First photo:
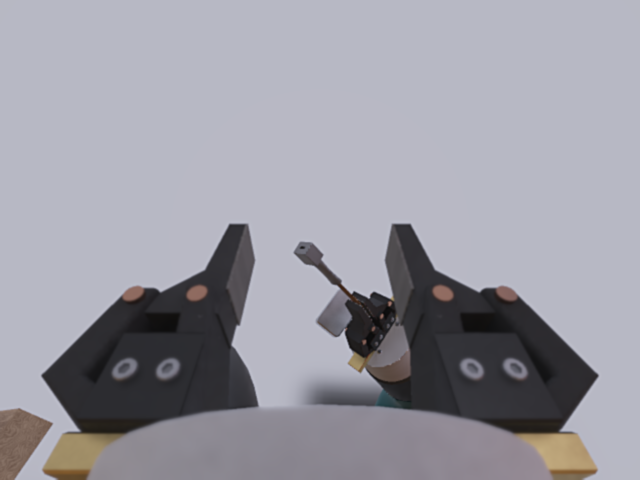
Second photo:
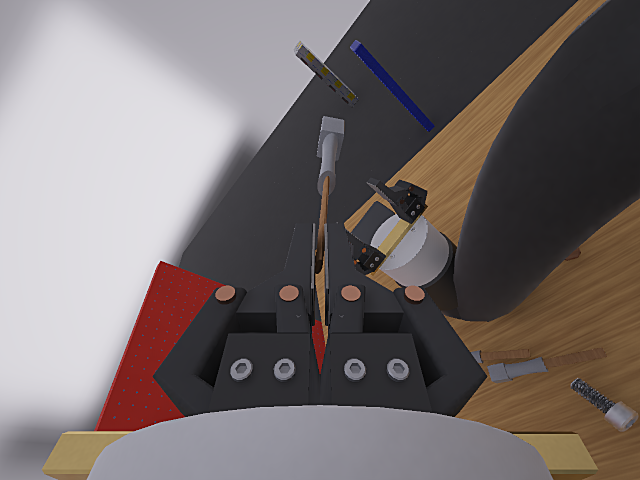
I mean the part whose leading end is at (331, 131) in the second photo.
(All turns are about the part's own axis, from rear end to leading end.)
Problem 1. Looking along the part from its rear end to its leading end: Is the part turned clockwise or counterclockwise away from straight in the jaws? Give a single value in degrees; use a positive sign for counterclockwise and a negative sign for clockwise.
-9
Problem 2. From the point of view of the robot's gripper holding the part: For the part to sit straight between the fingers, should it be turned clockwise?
no
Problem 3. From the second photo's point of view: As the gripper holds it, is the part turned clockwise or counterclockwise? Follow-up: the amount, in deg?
clockwise, 9 degrees
